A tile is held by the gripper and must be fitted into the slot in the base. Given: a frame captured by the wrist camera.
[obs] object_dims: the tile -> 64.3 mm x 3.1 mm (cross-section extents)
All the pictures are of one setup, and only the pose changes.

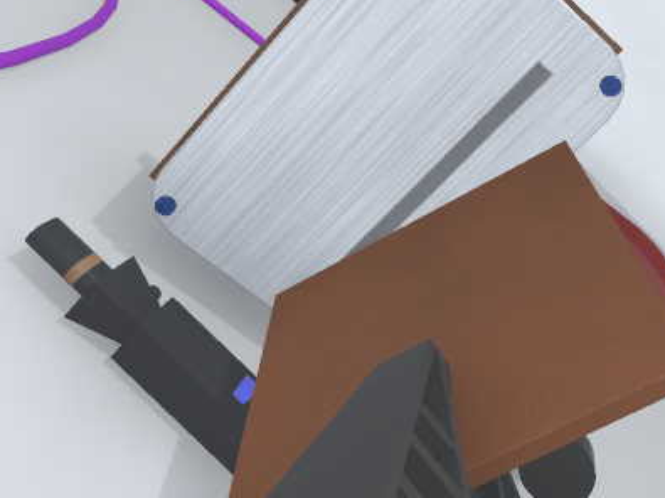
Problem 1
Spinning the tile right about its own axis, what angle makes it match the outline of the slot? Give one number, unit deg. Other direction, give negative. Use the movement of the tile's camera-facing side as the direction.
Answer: -17
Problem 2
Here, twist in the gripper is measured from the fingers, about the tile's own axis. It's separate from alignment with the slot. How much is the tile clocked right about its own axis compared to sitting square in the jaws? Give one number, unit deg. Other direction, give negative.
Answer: 3
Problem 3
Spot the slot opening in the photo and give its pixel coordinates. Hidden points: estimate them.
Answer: (434, 179)

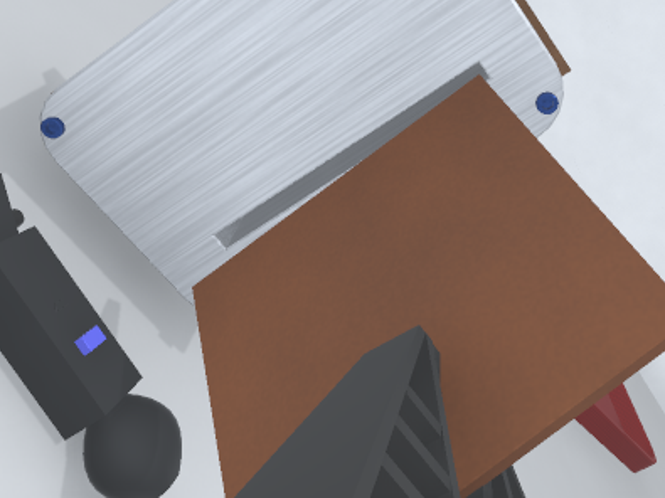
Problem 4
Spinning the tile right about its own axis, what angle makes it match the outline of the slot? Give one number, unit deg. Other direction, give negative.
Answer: -2
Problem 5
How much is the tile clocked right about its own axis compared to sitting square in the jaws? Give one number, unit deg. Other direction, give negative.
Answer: -3
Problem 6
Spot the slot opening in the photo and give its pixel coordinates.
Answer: (345, 160)
